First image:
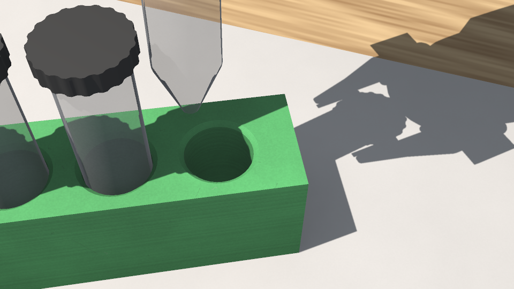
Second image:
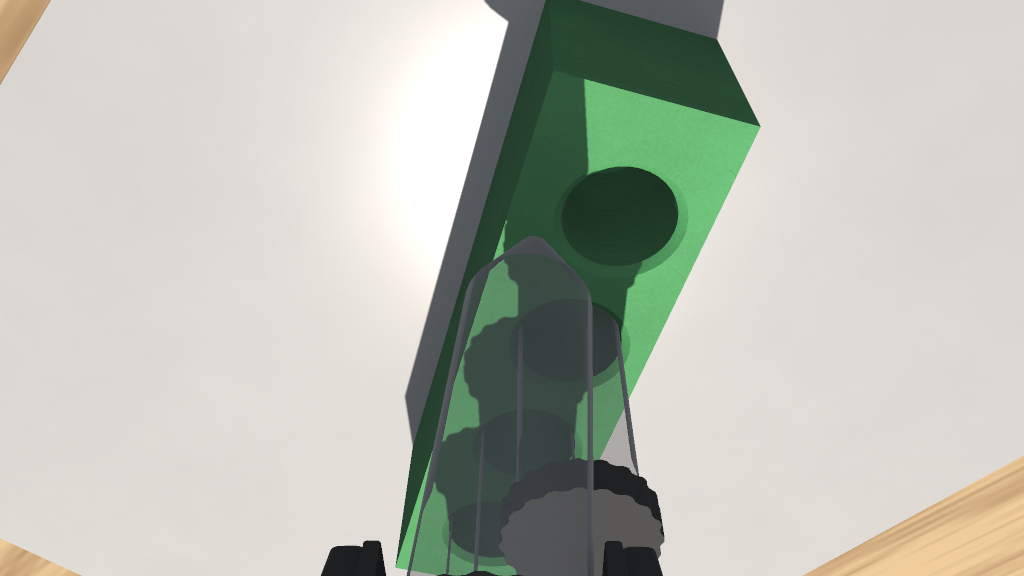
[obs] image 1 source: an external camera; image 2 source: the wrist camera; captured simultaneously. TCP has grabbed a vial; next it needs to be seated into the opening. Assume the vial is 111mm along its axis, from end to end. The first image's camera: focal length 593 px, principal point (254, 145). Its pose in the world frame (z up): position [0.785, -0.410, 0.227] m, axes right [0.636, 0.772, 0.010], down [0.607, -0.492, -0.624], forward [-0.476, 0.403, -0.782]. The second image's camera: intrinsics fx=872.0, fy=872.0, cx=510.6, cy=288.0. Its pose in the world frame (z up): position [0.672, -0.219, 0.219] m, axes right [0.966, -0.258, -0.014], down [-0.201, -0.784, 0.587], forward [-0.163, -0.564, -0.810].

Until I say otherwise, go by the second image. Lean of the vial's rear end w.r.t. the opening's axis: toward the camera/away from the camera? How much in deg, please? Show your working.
Tip at (533, 248)
50 mm back along its center line: (519, 388)
If it were straight, that would be at (535, 397)
The difference has a component of 8.9 px toward the camera
At about 4.03 px/mm, that's 8.9 / 4.03 = 2.2 mm
Its rear end leans asin(2.2 / 50) = 3° that way, so its tip points away from the camera
Final answer: Toward, 3°
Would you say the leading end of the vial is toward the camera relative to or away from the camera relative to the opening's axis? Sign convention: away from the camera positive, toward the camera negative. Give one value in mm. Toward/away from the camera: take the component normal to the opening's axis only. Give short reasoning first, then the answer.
The second image: tip at (533, 248), opening at (620, 222)
The first image: tip at (190, 107), opening at (218, 150)
Let g be the gap along the axis, d the offset away from the second image's camera, and s the offset to the right in the second image
s ≈ -20.5 mm
In the second image it looks 2.4 mm out along the axis: 0.53 g + 0.84 d + 0.08 s = 2.4
In the first image it looks 17.6 mm out along the axis: 0.62 g - 0.35 d - 0.7 s = 17.6
Solving: g = 5.9 mm, d = 1.1 mm
Final answer: 1.1
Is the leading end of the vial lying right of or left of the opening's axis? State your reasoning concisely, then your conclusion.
Tip at (533, 248), opening at (620, 222)
Gap along the axis ≈ 5.8 mm
Pushed straight in, it lands at (533, 234)
Its miss has a component of 87.4 px left
Scale that way ≈ 4.26 px/mm
Offset = 87.4 / 4.26 = 20.5 mm
Final answer: Left
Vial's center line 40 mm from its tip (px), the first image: (183, 25)
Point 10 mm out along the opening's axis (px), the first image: (217, 133)
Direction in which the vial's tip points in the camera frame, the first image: [-0.02, 0.68, 0.74]
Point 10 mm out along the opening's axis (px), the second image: (624, 246)
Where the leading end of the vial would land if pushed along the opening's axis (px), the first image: (191, 117)
